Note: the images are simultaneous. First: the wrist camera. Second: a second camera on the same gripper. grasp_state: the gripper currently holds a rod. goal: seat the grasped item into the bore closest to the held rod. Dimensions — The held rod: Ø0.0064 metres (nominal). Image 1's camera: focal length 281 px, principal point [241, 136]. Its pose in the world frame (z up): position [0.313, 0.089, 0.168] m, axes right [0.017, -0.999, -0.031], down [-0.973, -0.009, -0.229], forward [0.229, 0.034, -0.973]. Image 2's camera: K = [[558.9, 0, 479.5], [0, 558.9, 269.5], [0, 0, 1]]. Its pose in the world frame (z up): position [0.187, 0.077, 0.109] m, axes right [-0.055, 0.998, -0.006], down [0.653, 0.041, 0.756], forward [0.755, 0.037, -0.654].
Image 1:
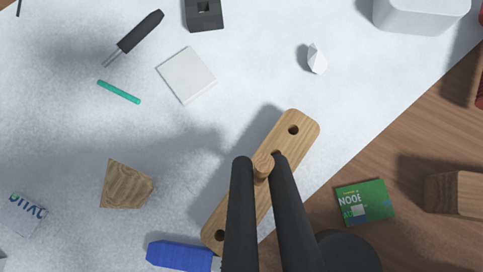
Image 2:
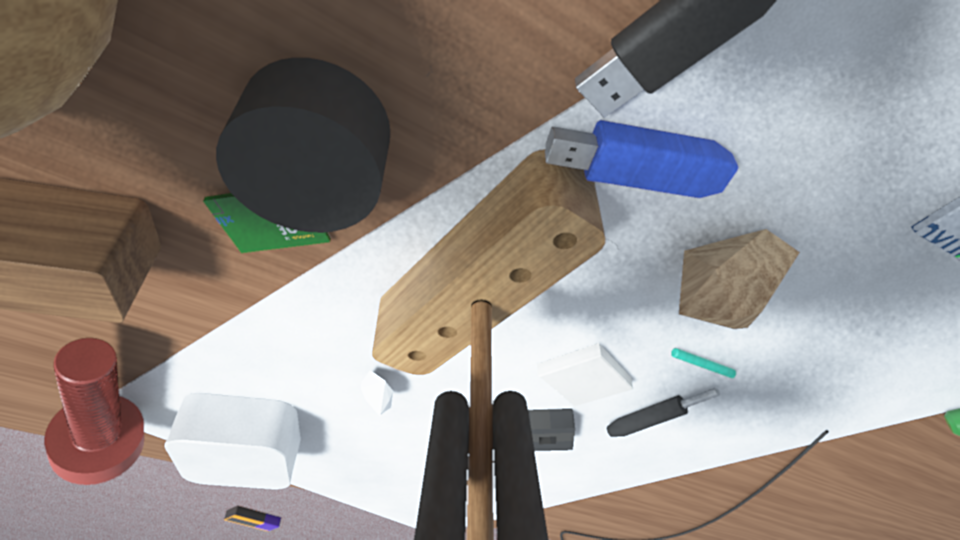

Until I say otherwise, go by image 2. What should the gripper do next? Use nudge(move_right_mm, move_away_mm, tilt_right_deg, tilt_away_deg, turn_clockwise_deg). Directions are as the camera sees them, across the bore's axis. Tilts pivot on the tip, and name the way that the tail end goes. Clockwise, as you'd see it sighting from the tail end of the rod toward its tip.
nudge(0.0, 0.1, 0, 0, 0)
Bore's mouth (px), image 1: [258, 180]
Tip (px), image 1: [258, 180]
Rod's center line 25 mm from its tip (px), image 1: [259, 176]
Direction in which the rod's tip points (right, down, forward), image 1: [0.03, 0.23, 0.97]
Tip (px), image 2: [481, 308]
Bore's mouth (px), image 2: [481, 305]
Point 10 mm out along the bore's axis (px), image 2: [481, 332]
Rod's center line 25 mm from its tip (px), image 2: [481, 379]
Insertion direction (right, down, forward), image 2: [0.01, -0.76, 0.65]
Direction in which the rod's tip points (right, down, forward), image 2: [0.01, -0.76, 0.65]
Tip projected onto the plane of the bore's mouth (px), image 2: [481, 305]
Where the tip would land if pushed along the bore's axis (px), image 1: [258, 180]
